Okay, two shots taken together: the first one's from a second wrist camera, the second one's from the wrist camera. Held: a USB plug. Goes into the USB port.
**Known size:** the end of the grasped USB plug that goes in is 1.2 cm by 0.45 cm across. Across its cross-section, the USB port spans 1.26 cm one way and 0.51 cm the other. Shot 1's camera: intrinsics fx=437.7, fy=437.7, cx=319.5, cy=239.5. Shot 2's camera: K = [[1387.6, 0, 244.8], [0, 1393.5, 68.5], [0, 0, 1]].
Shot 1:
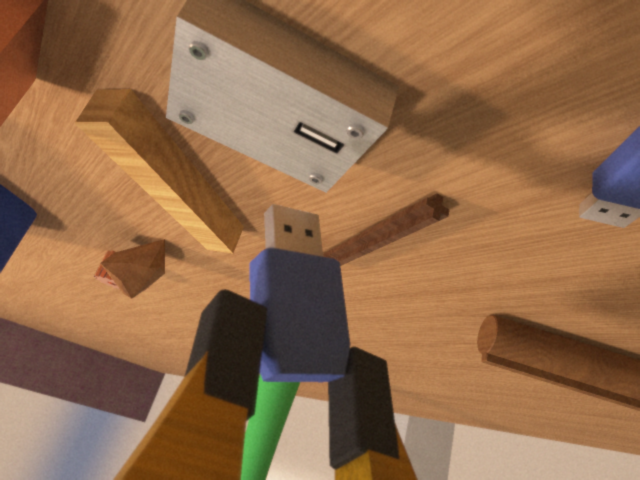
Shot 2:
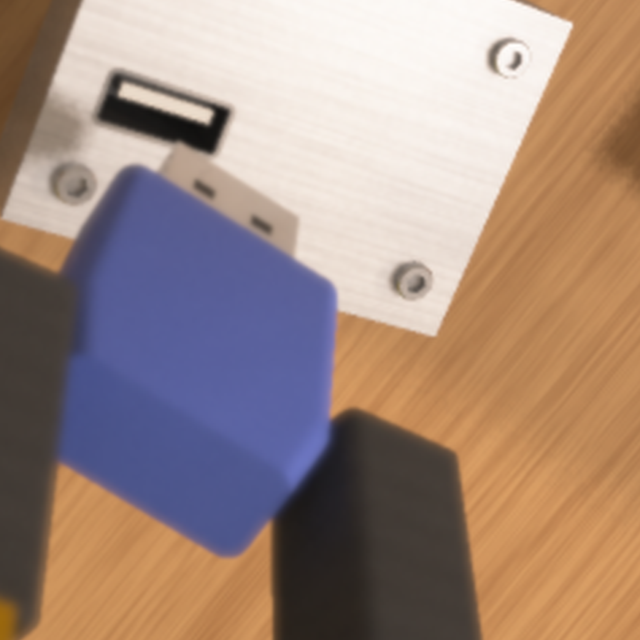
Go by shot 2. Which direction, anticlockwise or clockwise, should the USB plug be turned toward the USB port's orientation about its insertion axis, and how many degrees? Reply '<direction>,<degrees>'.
anticlockwise,10

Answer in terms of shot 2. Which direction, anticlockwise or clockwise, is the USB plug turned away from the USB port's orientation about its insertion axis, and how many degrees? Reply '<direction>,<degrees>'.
clockwise,10

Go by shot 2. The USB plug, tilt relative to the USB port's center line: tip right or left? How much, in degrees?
right, 21°

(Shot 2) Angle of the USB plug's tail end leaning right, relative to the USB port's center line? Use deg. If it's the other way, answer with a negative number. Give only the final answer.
-21

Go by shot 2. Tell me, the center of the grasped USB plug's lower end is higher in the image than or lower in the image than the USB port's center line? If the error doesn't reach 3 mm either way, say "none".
none

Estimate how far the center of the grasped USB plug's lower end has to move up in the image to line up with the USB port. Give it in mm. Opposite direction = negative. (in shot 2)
0.1

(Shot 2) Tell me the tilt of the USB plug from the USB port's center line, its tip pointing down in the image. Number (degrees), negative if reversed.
-2

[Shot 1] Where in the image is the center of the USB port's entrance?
[319, 138]

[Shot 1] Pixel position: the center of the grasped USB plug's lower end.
[291, 213]

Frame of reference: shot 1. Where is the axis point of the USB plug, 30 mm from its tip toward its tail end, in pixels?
[301, 344]

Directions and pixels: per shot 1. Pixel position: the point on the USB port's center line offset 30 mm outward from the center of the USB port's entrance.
[282, 243]

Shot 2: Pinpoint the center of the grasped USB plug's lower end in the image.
[225, 199]

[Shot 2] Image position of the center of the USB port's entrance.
[164, 114]

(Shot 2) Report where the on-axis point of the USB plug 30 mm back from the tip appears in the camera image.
[172, 397]

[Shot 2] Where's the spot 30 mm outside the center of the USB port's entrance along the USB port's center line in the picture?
[249, 234]

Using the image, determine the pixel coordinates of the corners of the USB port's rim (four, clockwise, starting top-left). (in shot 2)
[114, 71], [232, 109], [213, 155], [95, 119]

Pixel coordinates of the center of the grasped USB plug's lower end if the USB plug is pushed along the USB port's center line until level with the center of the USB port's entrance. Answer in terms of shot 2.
[166, 115]

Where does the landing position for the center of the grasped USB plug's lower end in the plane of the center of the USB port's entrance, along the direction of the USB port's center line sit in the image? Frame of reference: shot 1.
[318, 137]

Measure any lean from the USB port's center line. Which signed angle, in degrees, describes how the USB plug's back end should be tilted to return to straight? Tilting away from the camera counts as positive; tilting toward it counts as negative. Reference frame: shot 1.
+7°

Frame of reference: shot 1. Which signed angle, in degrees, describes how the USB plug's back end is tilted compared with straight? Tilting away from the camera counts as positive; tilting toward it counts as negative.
-7°
